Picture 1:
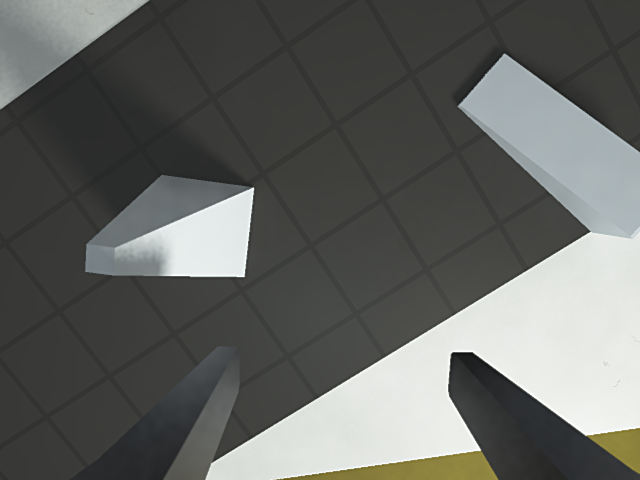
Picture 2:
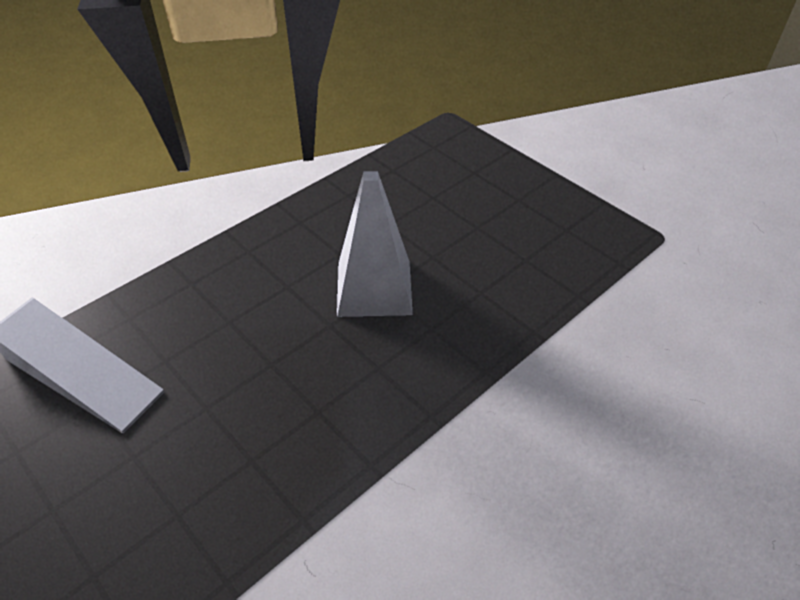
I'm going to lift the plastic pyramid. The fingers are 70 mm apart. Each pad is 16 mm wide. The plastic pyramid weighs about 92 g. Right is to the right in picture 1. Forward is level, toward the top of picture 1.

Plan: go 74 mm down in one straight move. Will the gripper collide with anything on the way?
No
